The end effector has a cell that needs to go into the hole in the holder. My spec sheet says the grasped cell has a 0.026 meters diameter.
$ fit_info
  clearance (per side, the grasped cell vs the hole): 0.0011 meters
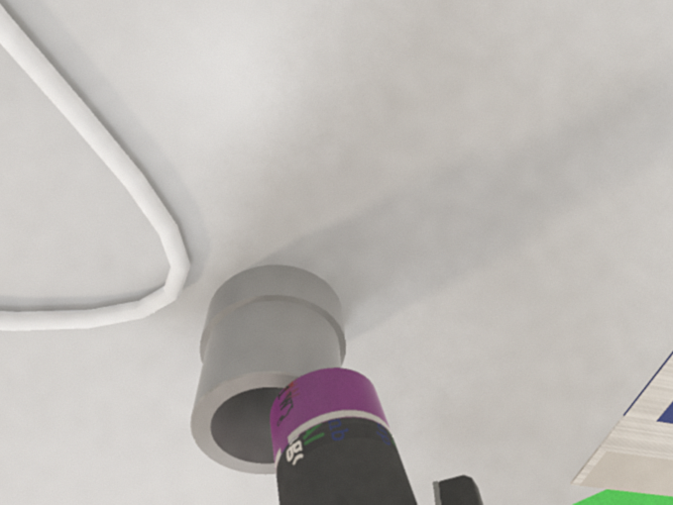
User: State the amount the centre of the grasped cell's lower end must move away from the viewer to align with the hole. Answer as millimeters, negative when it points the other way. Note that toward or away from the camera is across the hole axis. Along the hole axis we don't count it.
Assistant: 8.2
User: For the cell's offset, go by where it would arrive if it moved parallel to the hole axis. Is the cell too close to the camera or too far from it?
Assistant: Too close
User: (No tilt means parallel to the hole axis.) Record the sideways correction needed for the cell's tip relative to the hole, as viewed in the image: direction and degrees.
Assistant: Right, 8°
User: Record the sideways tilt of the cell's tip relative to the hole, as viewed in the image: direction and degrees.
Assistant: Left, 8°
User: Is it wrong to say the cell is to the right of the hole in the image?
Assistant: No
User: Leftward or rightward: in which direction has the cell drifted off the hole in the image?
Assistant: Rightward
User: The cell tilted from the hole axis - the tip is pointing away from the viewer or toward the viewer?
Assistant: Away
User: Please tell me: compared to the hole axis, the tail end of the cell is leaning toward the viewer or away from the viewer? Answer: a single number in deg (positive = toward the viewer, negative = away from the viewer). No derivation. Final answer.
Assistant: 4
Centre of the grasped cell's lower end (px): (324, 409)
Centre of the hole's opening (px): (269, 427)
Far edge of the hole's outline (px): (270, 463)
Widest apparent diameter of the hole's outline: 116 px
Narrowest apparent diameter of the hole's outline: 76 px
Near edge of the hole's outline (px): (268, 387)
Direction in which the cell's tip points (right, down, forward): [-0.24, -0.42, 0.88]
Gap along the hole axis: 2.0 mm
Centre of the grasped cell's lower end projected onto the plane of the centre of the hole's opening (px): (324, 402)
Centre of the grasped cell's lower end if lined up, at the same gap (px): (268, 434)
